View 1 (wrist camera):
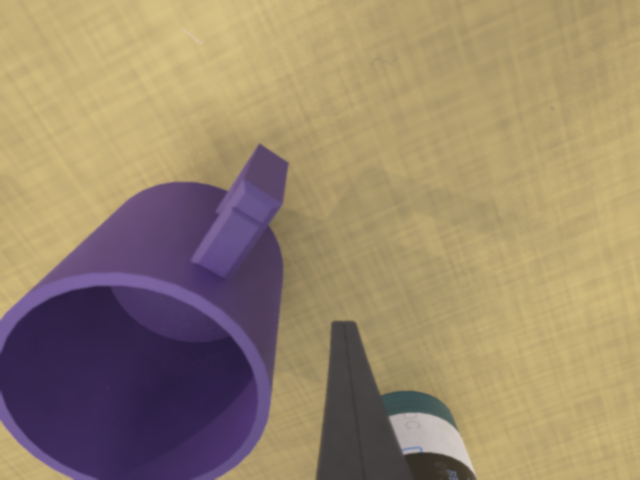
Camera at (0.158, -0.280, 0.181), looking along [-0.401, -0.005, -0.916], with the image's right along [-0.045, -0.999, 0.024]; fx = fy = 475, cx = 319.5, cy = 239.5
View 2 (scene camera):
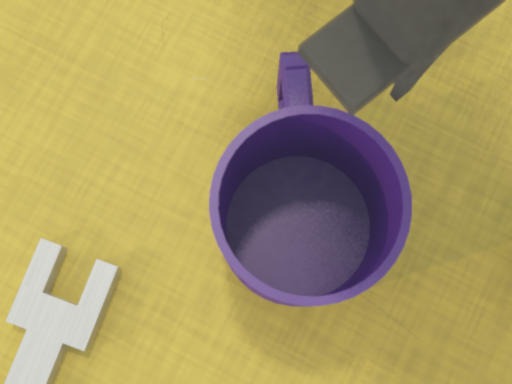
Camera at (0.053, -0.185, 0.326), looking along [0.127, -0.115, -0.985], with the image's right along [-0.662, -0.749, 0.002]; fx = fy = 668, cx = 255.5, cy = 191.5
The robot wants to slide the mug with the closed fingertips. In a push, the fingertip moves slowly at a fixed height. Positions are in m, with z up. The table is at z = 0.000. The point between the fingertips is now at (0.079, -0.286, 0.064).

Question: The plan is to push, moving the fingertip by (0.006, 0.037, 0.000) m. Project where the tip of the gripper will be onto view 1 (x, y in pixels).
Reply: (215, 315)

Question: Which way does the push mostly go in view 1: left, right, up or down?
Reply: left

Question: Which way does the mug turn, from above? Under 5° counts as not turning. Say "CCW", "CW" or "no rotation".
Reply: CCW
